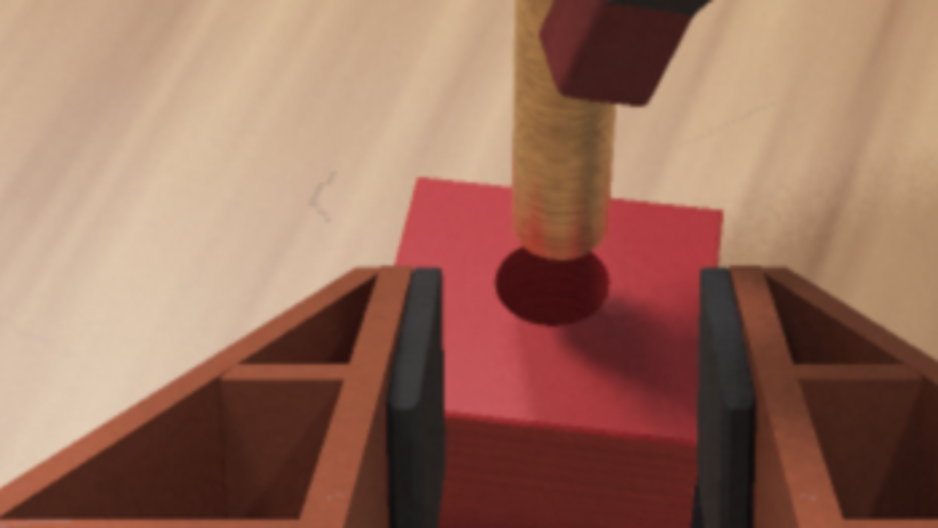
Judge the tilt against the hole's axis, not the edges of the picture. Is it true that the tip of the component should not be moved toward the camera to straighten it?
No
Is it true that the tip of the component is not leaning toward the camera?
Yes
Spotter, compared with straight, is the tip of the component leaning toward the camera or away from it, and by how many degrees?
Away from the camera, 2°
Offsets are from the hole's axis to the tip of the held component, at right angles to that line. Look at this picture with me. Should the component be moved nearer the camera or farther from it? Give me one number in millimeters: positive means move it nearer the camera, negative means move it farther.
-3 mm
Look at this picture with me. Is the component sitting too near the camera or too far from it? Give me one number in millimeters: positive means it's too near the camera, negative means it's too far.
+3 mm
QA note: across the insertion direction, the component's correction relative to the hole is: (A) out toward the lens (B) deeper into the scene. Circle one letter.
B
